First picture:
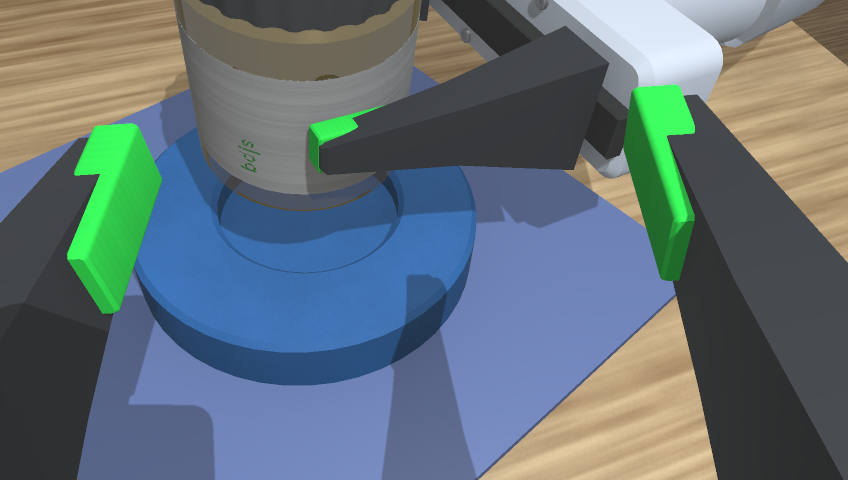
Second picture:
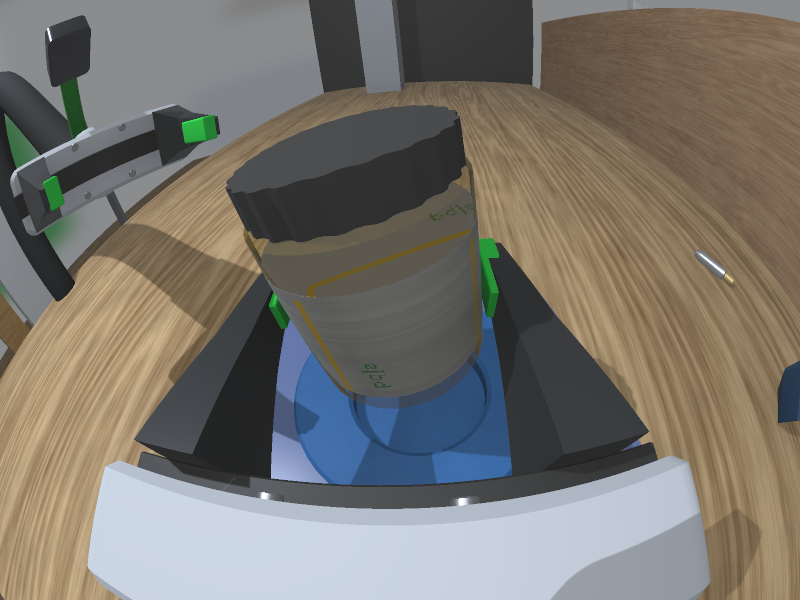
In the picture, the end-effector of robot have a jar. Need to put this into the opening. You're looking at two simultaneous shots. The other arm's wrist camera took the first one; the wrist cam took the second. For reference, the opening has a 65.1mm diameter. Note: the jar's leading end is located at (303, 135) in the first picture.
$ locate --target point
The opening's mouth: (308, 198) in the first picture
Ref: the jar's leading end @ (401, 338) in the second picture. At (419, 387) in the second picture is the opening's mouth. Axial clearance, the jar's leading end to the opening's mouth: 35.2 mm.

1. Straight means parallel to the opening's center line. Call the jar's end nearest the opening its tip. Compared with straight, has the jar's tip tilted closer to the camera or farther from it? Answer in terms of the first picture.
Farther from the camera.
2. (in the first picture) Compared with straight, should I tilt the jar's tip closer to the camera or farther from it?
Closer to the camera.
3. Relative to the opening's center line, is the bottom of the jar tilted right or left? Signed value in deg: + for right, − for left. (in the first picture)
-2
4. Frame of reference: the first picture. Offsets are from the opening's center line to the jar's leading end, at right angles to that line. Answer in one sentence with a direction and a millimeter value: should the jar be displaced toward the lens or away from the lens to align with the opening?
It should be displaced 6.1 mm away from the lens.
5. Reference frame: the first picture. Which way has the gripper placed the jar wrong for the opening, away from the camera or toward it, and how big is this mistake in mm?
Toward the camera, 6.1 mm.
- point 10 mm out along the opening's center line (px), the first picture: (307, 178)
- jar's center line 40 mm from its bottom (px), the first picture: (300, 37)
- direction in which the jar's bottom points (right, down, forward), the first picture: [-0.11, 0.57, 0.81]
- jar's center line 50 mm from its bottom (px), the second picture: (366, 230)
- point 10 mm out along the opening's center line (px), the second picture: (418, 376)
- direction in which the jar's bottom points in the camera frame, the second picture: [0.20, 0.71, 0.68]
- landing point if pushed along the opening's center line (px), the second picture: (407, 383)
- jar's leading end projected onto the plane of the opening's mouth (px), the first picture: (308, 210)
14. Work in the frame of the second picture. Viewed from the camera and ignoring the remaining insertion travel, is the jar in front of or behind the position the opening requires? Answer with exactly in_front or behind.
behind
